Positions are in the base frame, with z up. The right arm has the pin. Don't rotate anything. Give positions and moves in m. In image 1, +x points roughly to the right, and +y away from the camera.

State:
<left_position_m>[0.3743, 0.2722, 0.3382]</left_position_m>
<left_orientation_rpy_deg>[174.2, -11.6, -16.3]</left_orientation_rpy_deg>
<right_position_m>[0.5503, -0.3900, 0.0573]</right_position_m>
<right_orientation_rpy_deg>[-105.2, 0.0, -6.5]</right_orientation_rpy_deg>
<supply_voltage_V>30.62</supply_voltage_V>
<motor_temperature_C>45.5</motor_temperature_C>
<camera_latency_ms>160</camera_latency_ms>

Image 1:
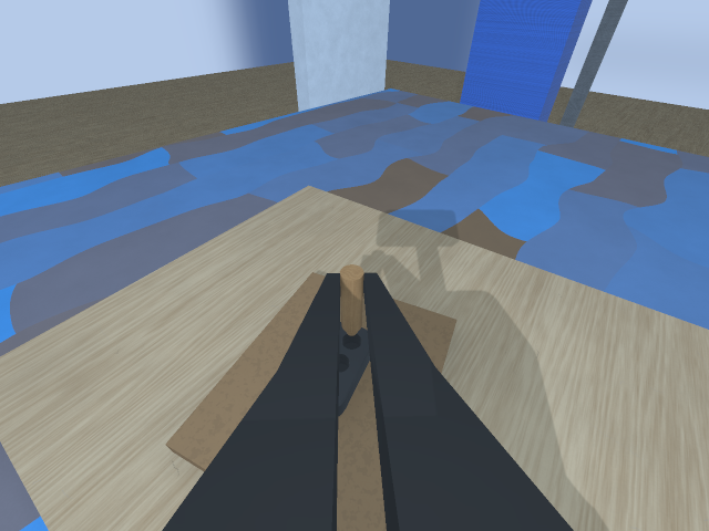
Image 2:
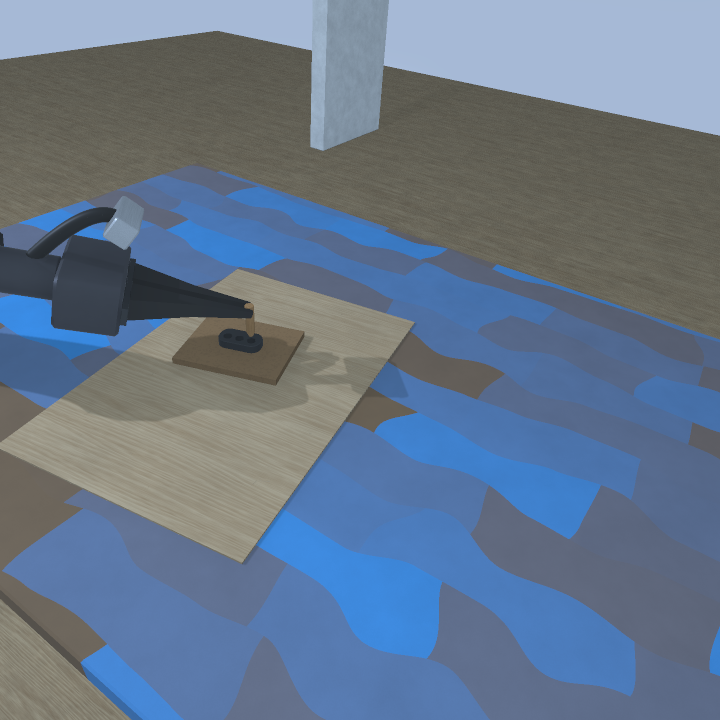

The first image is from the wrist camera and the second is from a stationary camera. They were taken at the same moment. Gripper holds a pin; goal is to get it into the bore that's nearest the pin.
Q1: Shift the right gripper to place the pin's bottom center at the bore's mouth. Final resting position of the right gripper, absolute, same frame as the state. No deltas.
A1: [0.5503, -0.3900, 0.0502]
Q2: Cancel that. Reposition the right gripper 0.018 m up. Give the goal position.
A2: [0.5503, -0.3900, 0.0753]
